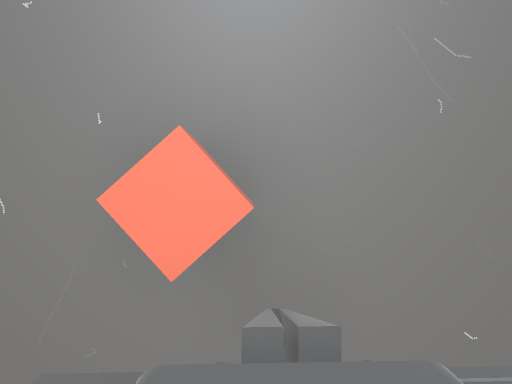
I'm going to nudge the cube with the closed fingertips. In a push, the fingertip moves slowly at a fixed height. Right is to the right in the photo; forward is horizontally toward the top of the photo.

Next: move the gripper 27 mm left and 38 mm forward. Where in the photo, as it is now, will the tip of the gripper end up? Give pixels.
(207, 227)

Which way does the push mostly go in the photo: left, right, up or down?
up

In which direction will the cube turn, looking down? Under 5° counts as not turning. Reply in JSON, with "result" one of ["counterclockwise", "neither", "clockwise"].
{"result": "neither"}
